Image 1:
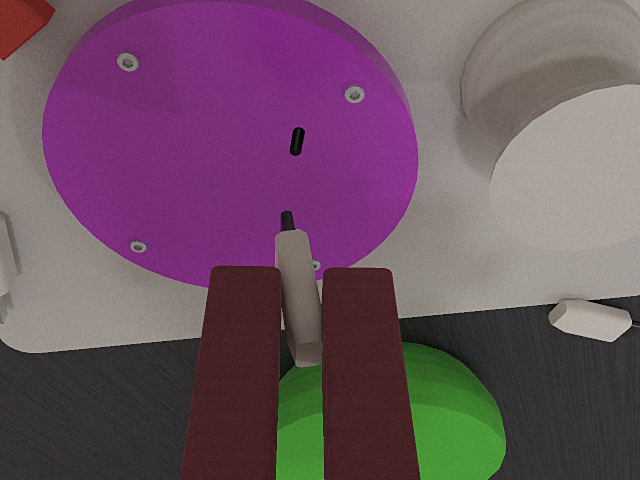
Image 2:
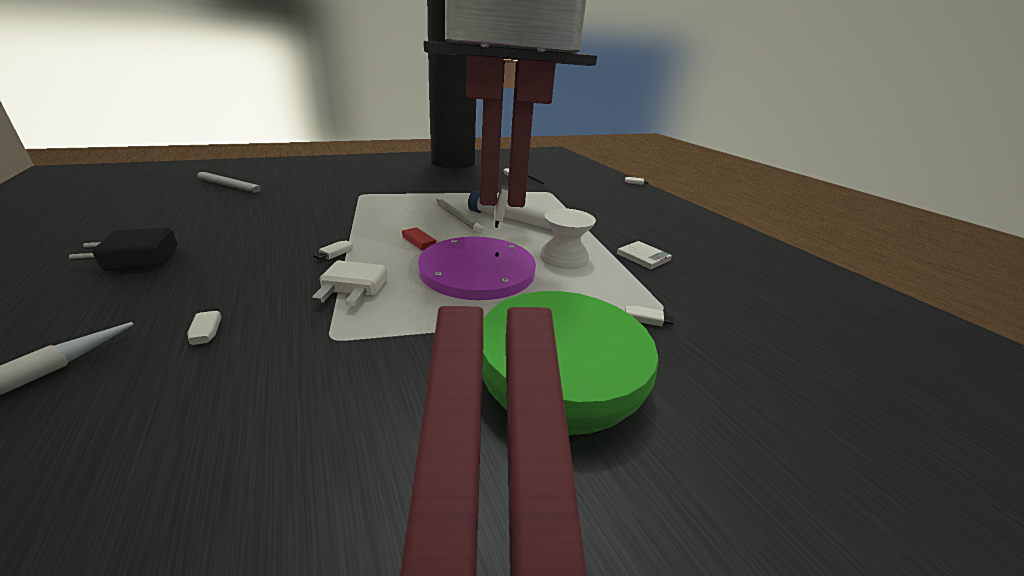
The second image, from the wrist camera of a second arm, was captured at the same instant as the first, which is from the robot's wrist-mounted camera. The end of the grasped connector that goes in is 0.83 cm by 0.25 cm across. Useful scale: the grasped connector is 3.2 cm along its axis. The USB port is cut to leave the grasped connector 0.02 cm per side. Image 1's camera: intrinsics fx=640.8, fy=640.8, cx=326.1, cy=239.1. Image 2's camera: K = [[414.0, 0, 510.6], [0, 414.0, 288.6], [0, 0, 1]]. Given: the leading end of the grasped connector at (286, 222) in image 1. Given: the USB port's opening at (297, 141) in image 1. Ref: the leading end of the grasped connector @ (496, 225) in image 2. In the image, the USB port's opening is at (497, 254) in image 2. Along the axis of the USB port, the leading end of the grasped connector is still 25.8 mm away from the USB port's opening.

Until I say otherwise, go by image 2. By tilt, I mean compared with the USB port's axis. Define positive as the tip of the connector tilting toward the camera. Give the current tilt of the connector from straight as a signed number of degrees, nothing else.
-5
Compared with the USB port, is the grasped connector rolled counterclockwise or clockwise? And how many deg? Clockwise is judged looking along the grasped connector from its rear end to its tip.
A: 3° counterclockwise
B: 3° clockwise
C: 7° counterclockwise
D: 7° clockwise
C
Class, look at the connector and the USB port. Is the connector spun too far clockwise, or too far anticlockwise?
anticlockwise
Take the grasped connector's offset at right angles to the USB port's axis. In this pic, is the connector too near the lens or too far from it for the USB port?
Too near
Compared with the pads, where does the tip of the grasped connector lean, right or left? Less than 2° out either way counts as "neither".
left
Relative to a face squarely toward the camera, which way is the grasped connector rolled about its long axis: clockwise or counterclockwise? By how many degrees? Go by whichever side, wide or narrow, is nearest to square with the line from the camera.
Unclear from this view: somewhere between 24° clockwise and 20° counterclockwise. A closer look or another angle would help.
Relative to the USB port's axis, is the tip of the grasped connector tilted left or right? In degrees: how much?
left, 9°
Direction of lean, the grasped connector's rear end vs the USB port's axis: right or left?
right
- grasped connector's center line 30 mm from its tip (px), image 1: (307, 346)
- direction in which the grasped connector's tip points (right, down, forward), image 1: [-0.17, -0.78, 0.60]
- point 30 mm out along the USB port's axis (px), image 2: (498, 219)
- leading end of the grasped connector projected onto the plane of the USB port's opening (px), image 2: (494, 255)
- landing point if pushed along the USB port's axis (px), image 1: (289, 146)
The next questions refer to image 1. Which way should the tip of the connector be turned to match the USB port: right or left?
Right
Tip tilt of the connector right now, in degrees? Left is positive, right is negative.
+9°
